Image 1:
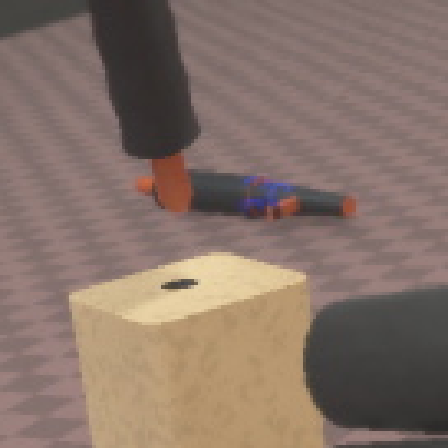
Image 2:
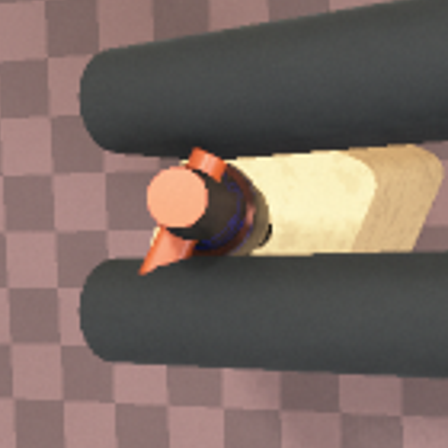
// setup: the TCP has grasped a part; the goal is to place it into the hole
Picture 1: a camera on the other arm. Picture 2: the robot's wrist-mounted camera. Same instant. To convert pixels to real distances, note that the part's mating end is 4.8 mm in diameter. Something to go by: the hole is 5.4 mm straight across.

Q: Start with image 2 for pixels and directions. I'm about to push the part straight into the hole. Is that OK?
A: Not yet. Swing the part's back end 18° away from the camera, pivoting on its leading end. Shift the part 1.9 mm down in the image and 1.2 mm away from the camera. Then guide it straight in.

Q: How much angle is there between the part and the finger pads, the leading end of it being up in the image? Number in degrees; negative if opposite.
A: 1
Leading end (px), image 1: (179, 209)
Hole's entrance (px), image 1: (180, 284)
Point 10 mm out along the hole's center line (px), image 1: (171, 215)
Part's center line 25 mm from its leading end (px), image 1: (138, 45)
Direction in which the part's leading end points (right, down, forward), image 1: [0.19, 0.74, 0.64]
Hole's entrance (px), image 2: (253, 229)
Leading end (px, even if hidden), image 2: (231, 220)
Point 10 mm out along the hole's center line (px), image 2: (228, 235)
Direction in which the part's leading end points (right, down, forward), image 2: [0.19, -0.02, 0.98]
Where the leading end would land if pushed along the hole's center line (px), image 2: (258, 214)
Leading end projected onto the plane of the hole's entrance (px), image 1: (189, 286)
